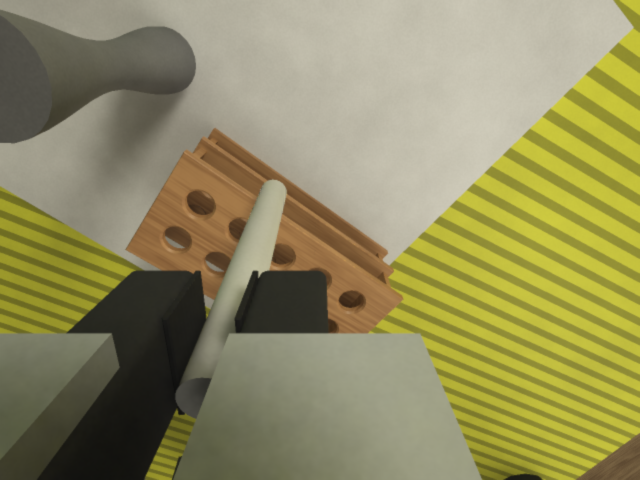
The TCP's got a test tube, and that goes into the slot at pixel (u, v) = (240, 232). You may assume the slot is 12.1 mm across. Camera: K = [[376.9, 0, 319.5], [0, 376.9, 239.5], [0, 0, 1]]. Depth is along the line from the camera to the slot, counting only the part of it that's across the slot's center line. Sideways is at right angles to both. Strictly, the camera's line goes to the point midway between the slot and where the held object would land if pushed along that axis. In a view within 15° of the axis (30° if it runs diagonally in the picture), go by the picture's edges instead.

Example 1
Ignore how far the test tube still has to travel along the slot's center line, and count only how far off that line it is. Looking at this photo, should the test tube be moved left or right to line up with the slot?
It should be moved left.
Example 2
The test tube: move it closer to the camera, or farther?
Farther
